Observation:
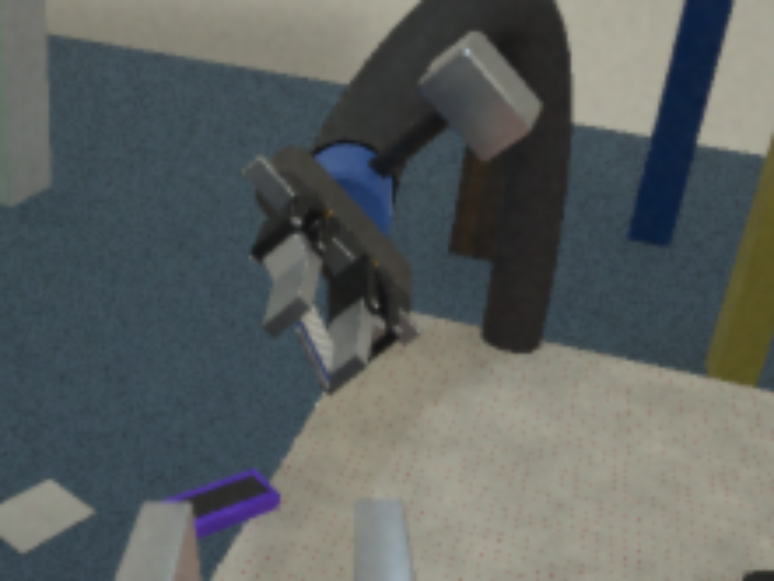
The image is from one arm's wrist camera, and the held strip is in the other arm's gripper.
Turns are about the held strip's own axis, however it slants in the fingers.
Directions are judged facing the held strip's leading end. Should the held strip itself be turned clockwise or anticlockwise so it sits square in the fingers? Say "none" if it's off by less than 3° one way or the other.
Anticlockwise
